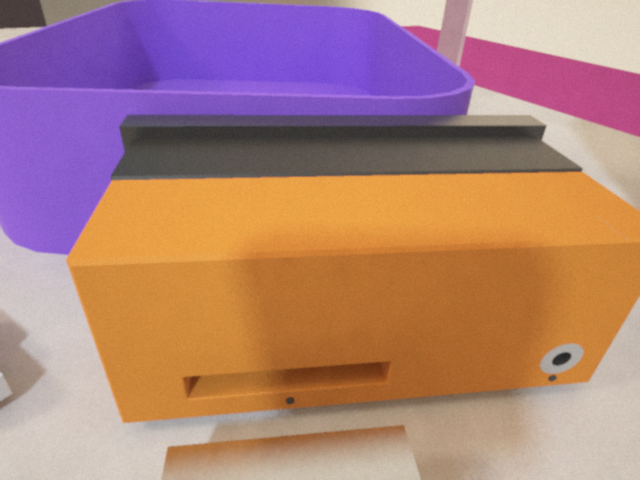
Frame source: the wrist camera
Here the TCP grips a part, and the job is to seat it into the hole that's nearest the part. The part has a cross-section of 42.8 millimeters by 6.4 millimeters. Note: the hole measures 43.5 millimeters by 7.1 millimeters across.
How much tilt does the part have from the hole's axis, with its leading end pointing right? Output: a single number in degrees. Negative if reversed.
+1

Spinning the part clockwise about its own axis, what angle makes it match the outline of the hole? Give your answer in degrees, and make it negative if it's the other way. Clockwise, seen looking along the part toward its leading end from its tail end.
+1

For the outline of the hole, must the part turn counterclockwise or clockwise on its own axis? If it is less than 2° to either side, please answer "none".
none

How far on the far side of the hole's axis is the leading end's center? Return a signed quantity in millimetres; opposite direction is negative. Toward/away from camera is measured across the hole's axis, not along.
0

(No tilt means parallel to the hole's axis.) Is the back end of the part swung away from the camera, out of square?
No

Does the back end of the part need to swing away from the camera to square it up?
Yes
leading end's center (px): (289, 445)
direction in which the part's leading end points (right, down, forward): [-0.11, -0.53, 0.84]
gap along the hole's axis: 15 mm
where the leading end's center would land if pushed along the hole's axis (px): (284, 380)
